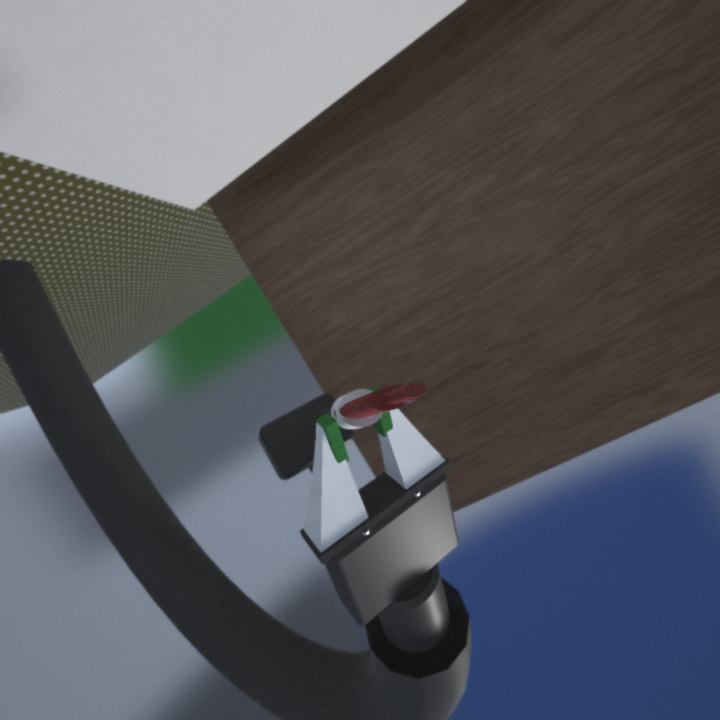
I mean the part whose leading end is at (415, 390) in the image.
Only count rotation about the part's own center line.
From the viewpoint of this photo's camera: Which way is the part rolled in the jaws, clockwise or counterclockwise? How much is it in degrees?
18 degrees clockwise

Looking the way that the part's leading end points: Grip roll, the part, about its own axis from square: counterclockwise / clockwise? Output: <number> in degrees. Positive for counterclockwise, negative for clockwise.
18
